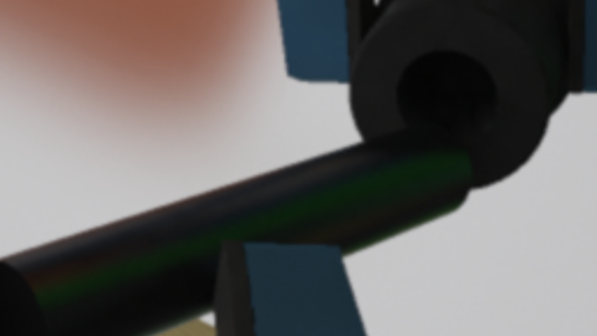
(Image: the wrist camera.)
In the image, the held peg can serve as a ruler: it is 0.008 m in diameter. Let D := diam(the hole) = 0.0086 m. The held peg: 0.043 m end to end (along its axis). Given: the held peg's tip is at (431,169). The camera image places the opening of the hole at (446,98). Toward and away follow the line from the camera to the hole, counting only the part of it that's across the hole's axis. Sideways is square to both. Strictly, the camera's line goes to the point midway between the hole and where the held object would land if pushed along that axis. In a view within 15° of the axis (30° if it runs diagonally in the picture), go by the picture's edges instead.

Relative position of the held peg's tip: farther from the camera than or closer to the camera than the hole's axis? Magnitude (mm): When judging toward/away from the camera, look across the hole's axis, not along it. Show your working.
Leading end at (431,169), hole at (446,98)
Gap along the axis ≈ 2.0 mm
Pushed straight in, it lands at (435,160)
Its miss has a component of 60.9 px farther from the camera
Scale that way ≈ 11.05 px/mm
Offset = 60.9 / 11.05 = 5.5 mm
=> farther, 5.5 mm
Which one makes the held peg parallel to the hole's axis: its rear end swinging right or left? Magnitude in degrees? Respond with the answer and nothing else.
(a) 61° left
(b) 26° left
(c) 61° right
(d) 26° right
d
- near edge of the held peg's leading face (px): (447,129)
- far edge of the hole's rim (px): (426,141)
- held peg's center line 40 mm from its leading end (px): (48,310)
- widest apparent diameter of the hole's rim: 104 px
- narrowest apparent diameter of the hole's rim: 95 px
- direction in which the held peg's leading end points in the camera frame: [0.71, -0.16, 0.68]
